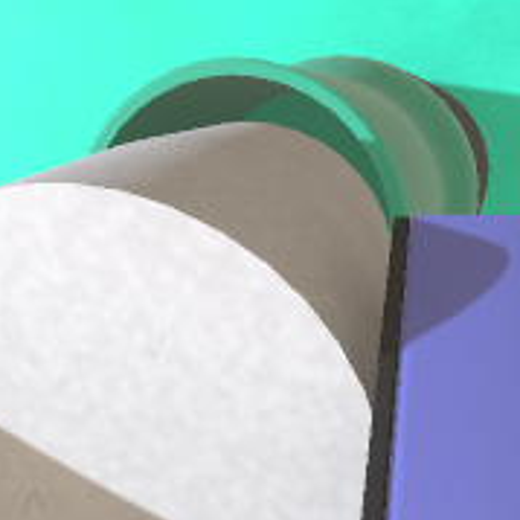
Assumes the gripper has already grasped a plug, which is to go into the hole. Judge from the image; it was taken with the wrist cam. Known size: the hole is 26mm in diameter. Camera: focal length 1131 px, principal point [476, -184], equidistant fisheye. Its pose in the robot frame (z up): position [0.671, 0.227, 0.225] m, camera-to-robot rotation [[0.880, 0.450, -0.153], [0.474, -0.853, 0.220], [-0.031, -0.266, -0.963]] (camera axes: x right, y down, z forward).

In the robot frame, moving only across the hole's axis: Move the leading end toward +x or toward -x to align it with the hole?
-x

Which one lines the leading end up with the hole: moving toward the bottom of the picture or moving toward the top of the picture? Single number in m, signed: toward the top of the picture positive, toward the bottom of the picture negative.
0.002
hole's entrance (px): [234, 229]
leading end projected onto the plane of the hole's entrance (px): [264, 251]
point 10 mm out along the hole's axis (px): [202, 241]
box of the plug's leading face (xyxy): [122, 122, 392, 383]

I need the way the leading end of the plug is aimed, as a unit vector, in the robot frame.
[-0.09, 0.11, -0.99]

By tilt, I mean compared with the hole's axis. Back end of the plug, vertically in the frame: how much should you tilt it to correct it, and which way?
7.8°, up

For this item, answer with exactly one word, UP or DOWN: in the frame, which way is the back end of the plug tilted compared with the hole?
DOWN
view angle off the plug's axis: 18.5 degrees
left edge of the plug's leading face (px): [122, 248]
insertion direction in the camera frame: [0.03, 0.27, 0.96]
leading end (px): [254, 256]
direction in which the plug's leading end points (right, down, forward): [0.00, 0.13, 0.99]

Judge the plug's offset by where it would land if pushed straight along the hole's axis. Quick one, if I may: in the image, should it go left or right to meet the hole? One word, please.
left

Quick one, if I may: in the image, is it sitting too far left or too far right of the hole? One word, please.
right
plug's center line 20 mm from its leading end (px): [194, 333]
